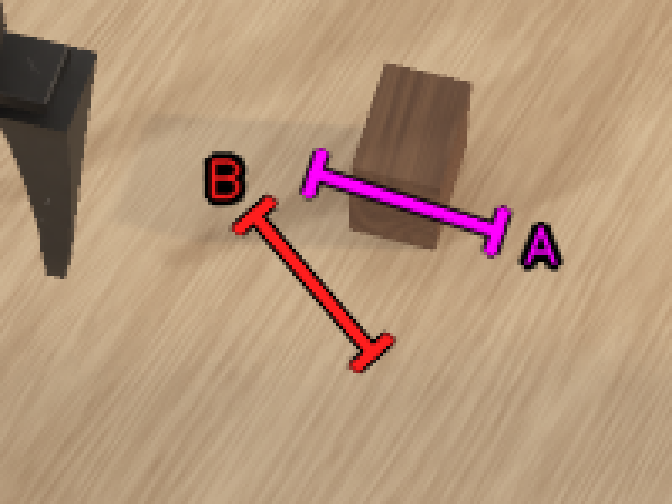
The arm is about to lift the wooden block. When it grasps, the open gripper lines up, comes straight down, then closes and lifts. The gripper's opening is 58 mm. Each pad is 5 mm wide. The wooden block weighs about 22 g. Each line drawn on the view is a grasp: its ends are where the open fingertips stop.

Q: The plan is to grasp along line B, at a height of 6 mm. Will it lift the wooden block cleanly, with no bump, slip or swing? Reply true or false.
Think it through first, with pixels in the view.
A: Open fingertips: (254, 215) and (372, 352)
Way in: clear.
Between the pads: nothing. They close 20 mm to the side of it.
Answer: false
